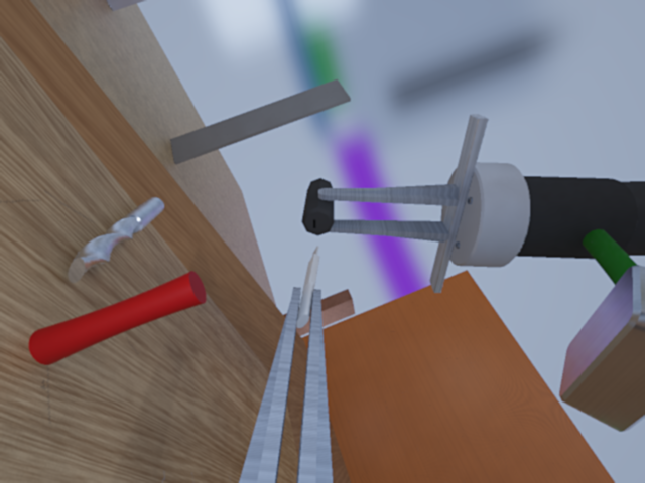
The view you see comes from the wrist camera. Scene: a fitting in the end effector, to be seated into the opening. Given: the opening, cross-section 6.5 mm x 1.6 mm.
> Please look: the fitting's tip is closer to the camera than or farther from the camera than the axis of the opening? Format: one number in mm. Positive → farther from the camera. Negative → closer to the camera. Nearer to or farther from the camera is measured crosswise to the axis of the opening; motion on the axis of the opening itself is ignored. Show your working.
Leading end at (316, 249), opening at (314, 224)
Gap along the axis ≈ 26.1 mm
Pushed straight in, it lands at (317, 228)
Its miss has a component of 3.6 px farther from the camera
Scale that way ≈ 1.3 px/mm
Offset = 3.6 / 1.3 = 2.8 mm
Final answer: 2.8

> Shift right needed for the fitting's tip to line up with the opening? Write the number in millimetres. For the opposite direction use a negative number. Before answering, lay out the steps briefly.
Leading end at (316, 249), opening at (314, 224)
Gap along the axis ≈ 26.1 mm
Pushed straight in, it lands at (317, 228)
Its miss has a component of 3.6 px right
Scale that way ≈ 1.48 px/mm
Offset = 3.6 / 1.48 = 2.4 mm
Final answer: -2.4

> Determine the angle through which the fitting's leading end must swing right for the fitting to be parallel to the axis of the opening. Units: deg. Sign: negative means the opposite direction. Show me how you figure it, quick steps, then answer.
Leading end at (316, 249)
50 mm back along its center line: (305, 306)
If it were straight, that would be at (311, 306)
The difference has a component of 6.0 px left
At about 2.11 px/mm, that's 6.0 / 2.11 = 2.8 mm
Its rear end leans asin(2.8 / 50) = 3° that way, so its leading end points right
Final answer: -3
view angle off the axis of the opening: 29 degrees
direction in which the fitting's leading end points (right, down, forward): [0.08, -0.52, 0.85]
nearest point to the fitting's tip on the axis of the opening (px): (312, 244)
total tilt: 3 degrees
